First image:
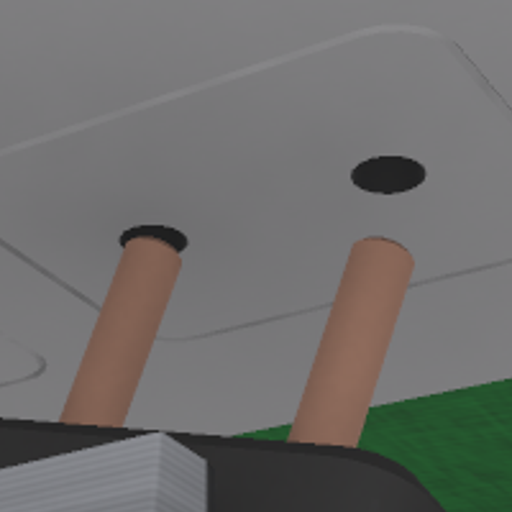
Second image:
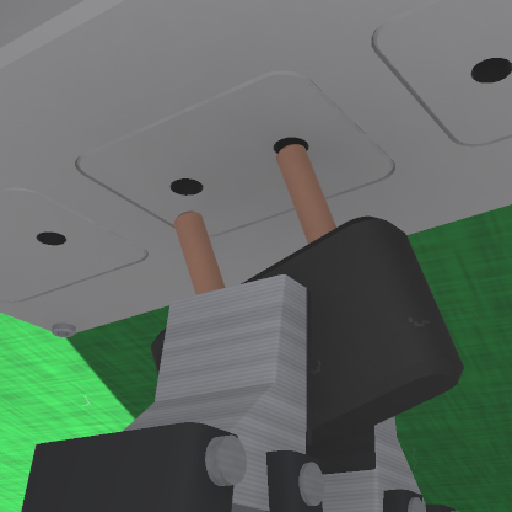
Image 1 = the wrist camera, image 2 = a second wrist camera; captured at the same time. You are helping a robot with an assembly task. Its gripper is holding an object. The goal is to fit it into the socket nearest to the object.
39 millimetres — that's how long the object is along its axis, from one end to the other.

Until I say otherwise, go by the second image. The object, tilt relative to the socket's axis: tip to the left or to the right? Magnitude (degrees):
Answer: 16° left

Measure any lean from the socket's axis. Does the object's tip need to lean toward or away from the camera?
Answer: It needs to lean toward the camera.

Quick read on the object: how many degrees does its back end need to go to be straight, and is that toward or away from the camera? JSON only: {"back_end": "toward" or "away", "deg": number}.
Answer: {"back_end": "away", "deg": 2}

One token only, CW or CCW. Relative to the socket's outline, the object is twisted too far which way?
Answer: CW

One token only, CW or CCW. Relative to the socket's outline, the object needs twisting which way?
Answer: CCW
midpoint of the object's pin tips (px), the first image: (265, 249)
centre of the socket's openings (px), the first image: (266, 209)
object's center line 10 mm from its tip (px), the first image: (221, 374)
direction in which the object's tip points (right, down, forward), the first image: [0.32, -0.89, 0.31]
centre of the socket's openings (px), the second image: (236, 168)
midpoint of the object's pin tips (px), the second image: (236, 185)
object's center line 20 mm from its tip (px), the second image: (278, 305)
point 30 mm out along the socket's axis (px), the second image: (237, 361)
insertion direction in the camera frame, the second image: [-0.02, -0.92, 0.39]
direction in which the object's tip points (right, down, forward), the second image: [-0.30, -0.87, 0.40]
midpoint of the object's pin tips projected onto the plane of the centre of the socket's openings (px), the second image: (236, 167)
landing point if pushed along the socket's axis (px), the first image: (266, 210)
